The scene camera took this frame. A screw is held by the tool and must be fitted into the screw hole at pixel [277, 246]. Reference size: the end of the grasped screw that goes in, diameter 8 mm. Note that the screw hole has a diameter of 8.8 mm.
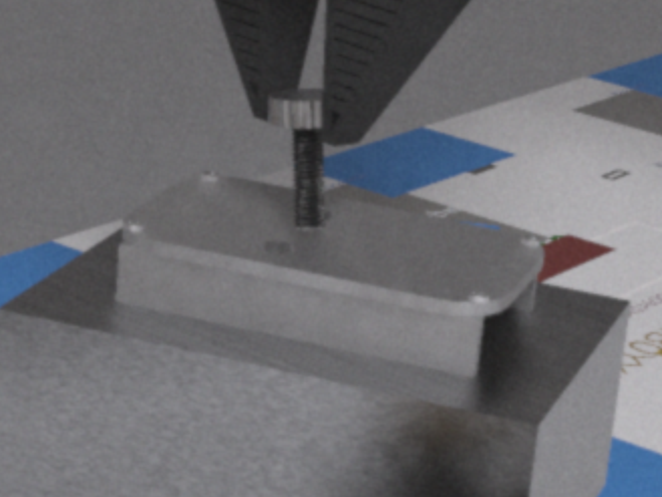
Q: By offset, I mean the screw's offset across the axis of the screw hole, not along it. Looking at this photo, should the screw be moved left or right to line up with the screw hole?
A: It should be moved left.

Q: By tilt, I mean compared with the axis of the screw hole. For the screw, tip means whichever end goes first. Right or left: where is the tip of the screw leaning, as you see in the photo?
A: right

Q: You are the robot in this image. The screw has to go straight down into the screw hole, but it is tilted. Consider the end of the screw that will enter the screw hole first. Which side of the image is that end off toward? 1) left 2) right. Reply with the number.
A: 2

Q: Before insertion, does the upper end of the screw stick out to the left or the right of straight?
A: left

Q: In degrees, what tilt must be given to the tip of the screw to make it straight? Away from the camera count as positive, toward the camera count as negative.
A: +6°

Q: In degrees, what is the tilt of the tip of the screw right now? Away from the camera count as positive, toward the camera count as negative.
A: -6°

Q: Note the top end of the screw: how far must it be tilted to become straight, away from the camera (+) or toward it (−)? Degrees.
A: -6°

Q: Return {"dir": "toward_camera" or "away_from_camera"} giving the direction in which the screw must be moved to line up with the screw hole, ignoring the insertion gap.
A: {"dir": "toward_camera"}

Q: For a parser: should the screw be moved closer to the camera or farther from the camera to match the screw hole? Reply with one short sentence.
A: It should be moved closer to the camera.
